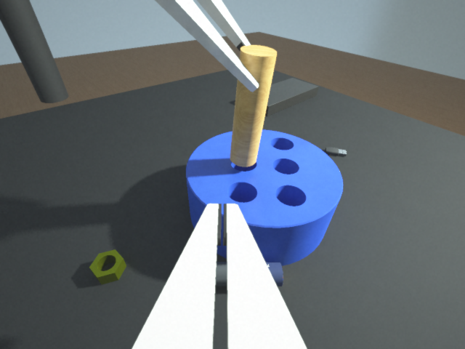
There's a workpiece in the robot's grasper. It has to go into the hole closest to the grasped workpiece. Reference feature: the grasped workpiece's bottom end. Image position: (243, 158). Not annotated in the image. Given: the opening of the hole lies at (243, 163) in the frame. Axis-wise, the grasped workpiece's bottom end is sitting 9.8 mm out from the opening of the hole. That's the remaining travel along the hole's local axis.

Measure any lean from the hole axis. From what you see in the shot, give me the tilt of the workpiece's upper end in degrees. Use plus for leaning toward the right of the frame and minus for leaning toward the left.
3°

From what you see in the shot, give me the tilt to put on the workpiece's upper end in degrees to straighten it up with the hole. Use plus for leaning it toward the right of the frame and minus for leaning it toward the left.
-3°

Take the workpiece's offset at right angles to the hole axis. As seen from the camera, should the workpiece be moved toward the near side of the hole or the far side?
far

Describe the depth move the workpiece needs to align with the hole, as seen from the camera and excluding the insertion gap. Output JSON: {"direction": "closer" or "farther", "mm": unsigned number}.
{"direction": "farther", "mm": 4.1}

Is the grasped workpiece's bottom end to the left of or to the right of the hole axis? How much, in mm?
left, 1.2 mm

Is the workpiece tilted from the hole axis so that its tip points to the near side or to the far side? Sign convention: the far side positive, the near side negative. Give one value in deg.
+3
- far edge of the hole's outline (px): (244, 155)
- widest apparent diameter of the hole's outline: 26 px
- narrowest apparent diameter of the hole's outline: 15 px
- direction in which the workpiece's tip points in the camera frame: [-0.08, 0.74, 0.67]
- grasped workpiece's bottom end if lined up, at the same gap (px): (244, 156)
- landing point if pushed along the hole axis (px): (242, 165)
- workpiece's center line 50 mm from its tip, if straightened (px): (246, 115)
